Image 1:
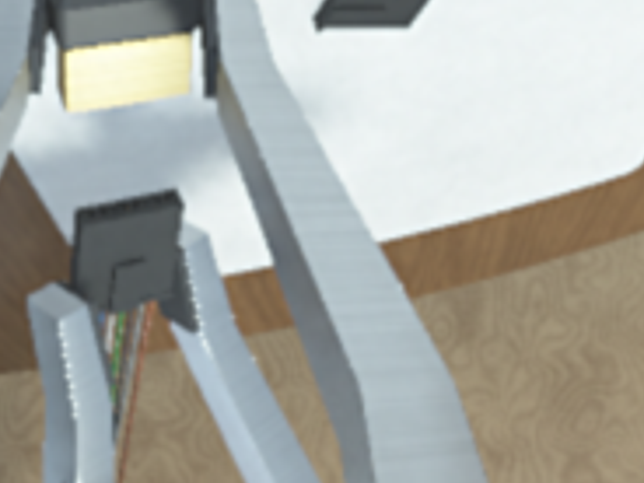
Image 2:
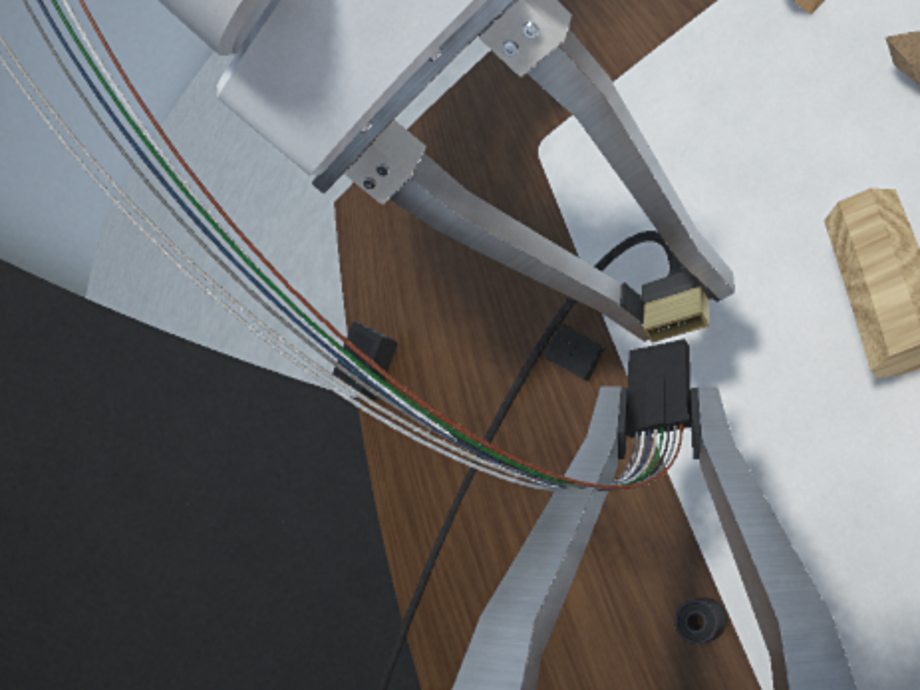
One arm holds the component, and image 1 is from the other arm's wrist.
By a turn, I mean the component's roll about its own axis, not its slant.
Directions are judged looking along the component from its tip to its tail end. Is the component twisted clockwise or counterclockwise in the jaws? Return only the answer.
clockwise
